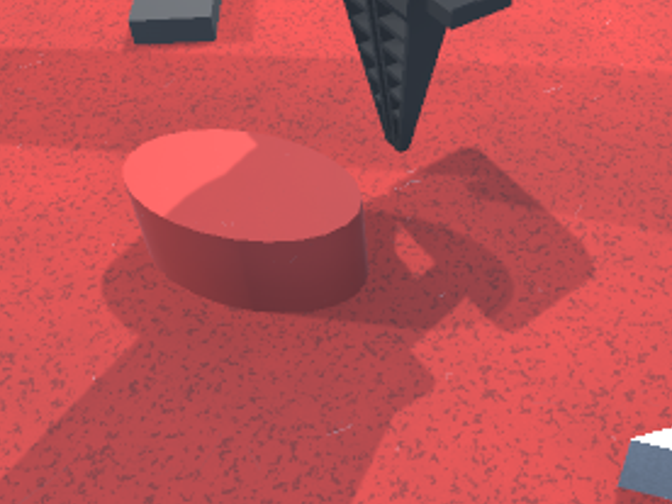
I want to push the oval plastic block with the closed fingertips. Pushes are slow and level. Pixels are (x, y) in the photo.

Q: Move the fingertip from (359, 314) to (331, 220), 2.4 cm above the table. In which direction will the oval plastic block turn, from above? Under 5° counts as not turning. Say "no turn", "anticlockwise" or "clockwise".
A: anticlockwise
